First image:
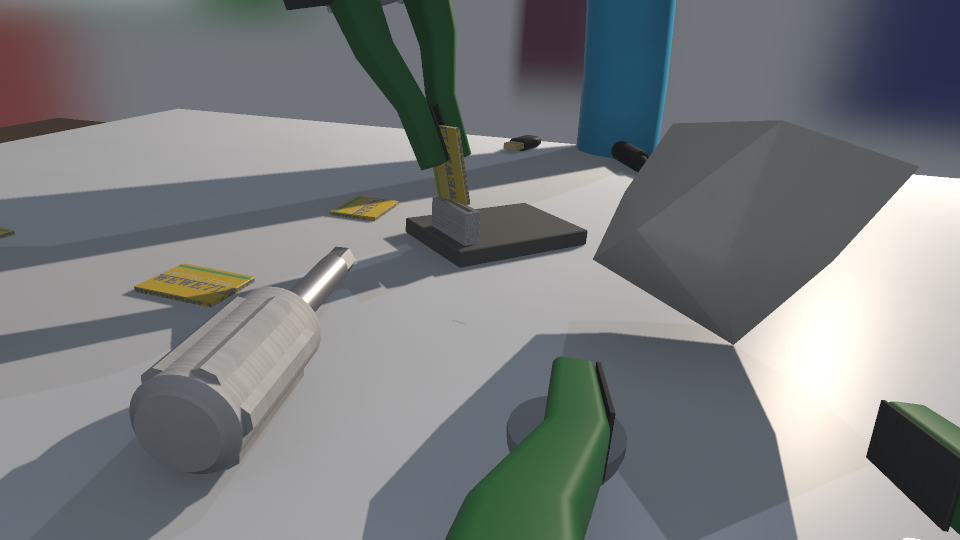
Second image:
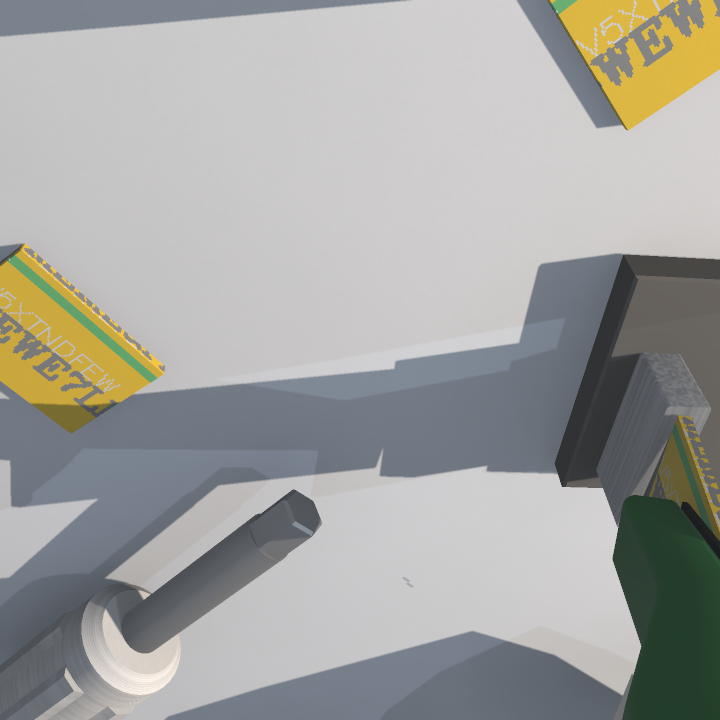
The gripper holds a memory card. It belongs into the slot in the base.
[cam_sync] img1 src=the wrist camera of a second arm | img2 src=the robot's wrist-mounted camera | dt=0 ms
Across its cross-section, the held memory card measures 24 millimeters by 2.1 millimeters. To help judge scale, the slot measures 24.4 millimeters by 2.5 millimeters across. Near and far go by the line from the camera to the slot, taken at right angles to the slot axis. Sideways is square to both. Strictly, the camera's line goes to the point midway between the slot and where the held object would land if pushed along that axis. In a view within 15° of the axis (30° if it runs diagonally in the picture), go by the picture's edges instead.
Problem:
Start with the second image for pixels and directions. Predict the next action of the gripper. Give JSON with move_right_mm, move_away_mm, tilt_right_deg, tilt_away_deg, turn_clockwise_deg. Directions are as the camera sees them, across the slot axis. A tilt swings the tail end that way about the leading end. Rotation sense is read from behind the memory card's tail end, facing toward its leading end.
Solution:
{"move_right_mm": -0.2, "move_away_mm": 1.2, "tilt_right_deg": 5, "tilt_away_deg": 10, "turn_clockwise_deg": 1}
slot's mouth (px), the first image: (455, 203)
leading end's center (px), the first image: (453, 200)
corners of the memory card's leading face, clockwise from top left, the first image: (437, 196), (441, 195), (470, 204), (466, 205)
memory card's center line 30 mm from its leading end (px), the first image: (442, 130)
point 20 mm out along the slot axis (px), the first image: (457, 157)
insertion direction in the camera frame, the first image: [-0.06, 0.92, 0.38]
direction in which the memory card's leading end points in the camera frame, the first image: [0.13, 0.91, 0.39]
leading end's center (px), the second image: (663, 472)
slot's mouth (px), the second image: (661, 471)
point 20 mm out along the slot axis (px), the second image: (705, 569)
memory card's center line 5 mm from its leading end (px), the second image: (669, 493)
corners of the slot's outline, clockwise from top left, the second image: (677, 417), (692, 418), (646, 519), (632, 519)
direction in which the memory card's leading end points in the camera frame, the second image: [0.12, -0.53, 0.84]
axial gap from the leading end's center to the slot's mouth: 1 mm
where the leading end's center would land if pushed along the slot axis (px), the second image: (660, 466)
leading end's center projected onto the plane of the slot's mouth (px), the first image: (453, 203)
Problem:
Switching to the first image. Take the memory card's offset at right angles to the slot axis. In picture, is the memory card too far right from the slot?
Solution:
No
